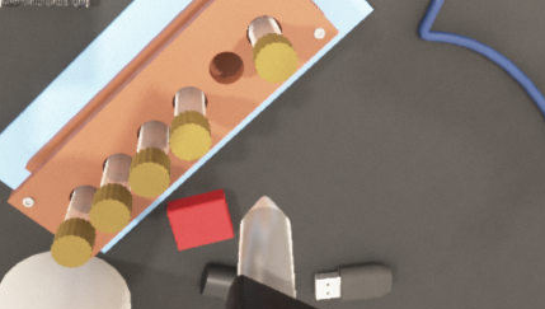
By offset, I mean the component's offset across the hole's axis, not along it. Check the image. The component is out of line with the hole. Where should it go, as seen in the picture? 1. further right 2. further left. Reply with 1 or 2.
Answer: 2

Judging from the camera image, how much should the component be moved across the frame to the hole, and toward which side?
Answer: 3.3 mm toward the left

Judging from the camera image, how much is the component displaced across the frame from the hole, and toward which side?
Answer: 3.3 mm toward the right

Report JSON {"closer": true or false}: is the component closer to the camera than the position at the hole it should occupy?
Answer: {"closer": false}

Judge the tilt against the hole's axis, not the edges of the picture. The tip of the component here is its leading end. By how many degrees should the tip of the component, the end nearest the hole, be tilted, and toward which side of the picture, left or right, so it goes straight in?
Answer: 7° to the left

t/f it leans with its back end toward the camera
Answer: true

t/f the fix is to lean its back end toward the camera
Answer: false
